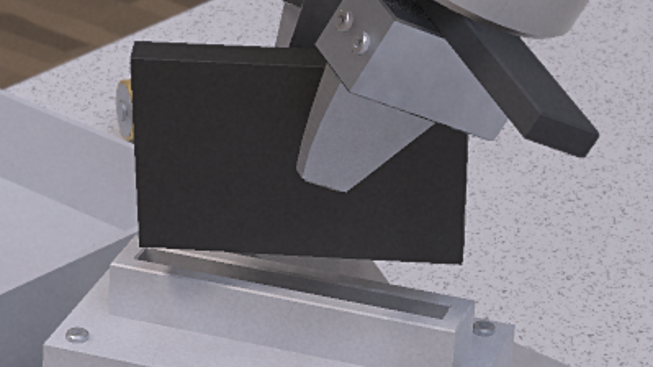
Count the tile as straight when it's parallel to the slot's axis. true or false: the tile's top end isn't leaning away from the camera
true
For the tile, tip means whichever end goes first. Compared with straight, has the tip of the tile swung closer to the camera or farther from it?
farther
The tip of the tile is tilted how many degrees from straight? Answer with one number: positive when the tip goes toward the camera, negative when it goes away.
-11.4°
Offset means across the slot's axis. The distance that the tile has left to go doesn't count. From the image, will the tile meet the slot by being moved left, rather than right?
Yes
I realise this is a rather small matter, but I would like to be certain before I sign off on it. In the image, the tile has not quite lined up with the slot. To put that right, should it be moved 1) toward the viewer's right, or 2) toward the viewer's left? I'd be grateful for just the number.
2
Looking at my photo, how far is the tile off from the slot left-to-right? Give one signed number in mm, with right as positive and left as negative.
+1.6 mm
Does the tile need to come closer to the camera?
No.
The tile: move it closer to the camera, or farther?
Farther
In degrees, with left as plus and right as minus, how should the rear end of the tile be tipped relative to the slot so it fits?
-3.1°
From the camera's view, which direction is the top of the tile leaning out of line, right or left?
Left
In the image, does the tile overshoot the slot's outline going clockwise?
No.
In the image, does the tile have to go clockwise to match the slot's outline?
Yes.
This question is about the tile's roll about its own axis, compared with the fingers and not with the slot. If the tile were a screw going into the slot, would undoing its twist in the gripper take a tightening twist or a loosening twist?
It would take a loosening twist of 28.1 degrees.
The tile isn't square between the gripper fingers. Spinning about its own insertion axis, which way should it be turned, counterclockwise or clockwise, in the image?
counterclockwise
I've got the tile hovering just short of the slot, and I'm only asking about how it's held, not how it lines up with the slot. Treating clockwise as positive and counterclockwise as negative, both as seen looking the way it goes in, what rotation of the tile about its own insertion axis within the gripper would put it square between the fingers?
-28.1°
